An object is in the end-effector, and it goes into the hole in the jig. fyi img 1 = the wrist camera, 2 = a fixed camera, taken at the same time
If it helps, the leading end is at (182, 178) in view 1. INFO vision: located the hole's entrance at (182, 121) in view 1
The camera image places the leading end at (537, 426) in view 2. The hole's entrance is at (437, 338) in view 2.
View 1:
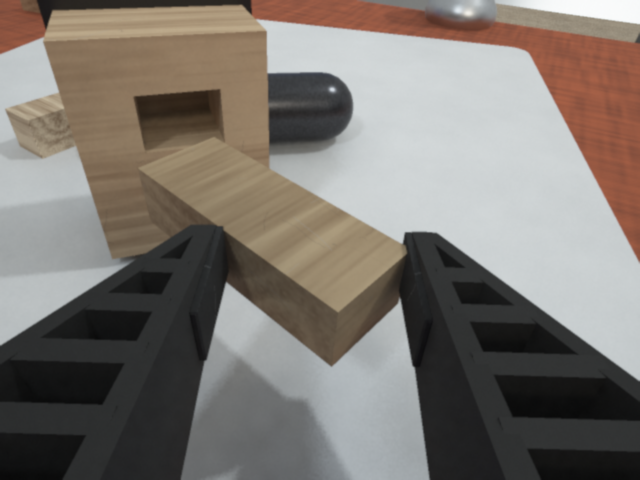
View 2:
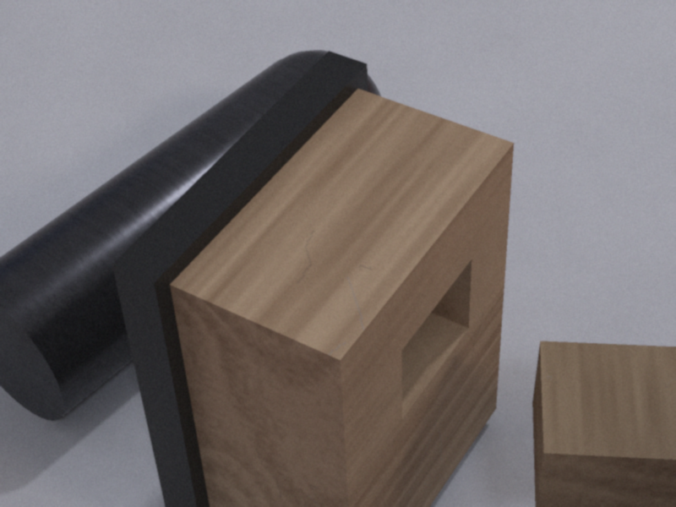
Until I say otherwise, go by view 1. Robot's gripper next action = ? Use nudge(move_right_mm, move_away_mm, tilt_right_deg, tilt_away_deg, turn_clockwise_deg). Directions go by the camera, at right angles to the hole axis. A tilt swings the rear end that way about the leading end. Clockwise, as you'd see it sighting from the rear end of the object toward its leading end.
nudge(3.7, -5.6, -27, -4, 1)
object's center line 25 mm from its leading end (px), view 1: (251, 225)
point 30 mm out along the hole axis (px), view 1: (200, 179)
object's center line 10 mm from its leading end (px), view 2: (605, 429)
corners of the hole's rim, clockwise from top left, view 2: (471, 258), (468, 328), (402, 419), (401, 350)
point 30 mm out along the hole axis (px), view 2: (620, 416)
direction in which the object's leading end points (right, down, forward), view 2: [-1.00, -0.04, 0.07]
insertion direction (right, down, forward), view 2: [-0.85, -0.35, 0.40]
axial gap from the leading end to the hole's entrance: 18.8 mm
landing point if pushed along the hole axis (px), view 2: (427, 377)
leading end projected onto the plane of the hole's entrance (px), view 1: (173, 143)

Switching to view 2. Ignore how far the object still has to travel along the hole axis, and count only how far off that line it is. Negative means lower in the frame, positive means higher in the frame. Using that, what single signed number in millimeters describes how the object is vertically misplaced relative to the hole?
-6.1 mm

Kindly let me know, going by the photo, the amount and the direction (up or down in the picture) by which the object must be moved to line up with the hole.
Up, 6.1 mm

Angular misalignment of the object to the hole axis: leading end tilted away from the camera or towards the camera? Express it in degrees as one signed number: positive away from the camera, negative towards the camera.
-18
